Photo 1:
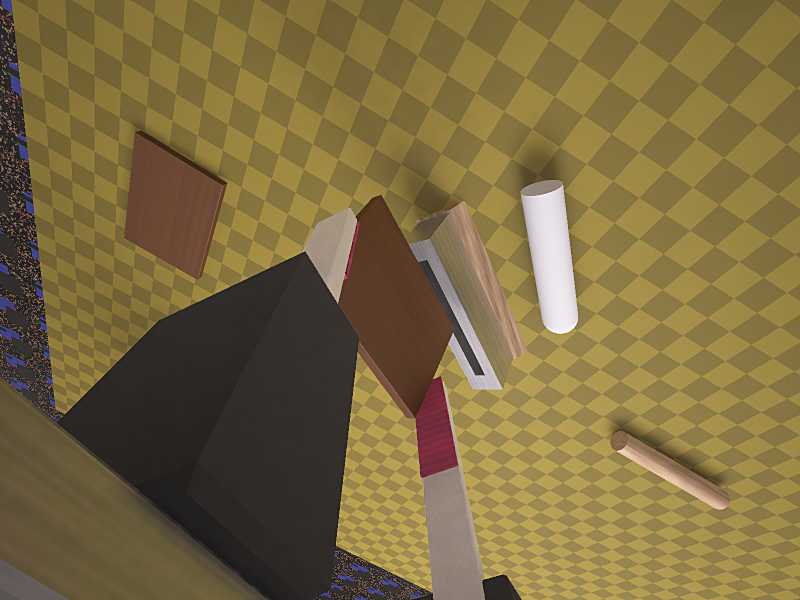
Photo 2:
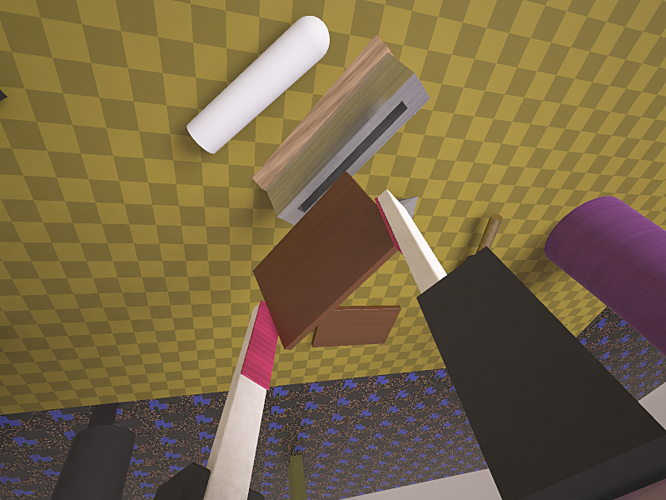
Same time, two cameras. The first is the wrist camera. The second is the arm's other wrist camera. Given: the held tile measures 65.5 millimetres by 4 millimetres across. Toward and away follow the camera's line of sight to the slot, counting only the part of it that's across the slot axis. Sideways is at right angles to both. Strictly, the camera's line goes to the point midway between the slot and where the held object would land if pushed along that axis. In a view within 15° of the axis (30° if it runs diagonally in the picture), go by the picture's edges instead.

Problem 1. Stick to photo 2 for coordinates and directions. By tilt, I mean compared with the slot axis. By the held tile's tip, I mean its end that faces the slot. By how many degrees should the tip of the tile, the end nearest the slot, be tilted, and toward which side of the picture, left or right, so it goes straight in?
4° to the right

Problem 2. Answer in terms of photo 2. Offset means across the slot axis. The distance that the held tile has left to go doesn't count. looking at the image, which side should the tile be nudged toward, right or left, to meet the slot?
right

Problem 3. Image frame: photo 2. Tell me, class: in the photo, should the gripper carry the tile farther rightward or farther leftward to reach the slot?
It should carry it farther rightward.

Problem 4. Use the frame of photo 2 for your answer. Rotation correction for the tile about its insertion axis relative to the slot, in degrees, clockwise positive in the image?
-2

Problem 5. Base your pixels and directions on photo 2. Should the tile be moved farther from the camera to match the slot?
No
